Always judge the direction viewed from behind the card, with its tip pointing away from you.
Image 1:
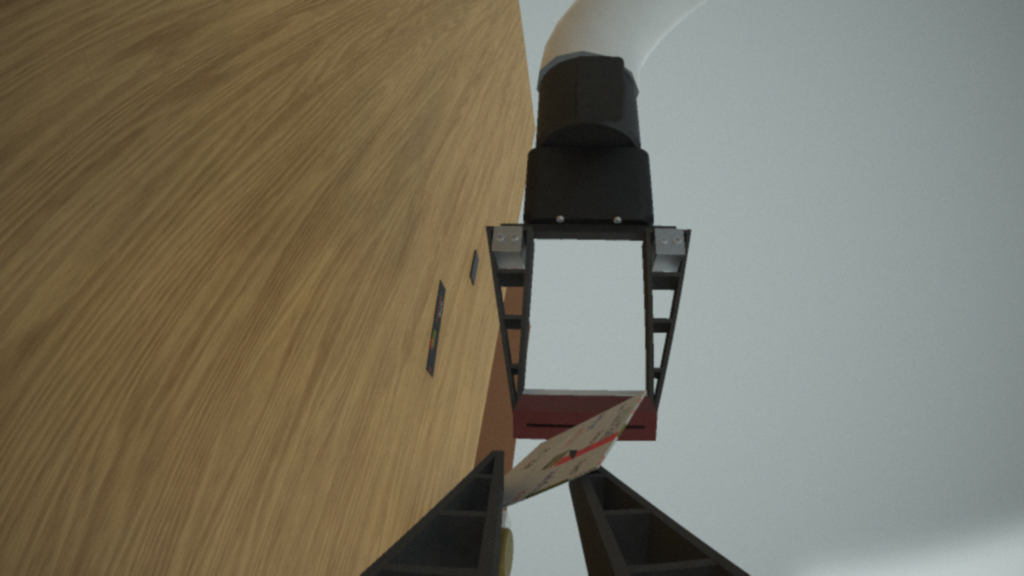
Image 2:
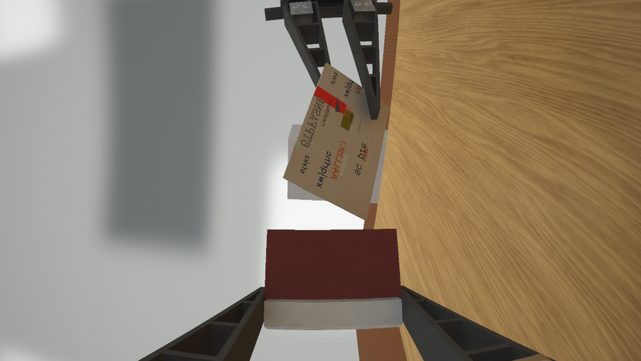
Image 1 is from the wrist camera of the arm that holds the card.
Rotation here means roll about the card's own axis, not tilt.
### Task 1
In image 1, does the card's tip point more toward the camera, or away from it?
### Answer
Away
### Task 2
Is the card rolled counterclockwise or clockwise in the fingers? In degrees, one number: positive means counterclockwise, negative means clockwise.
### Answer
32
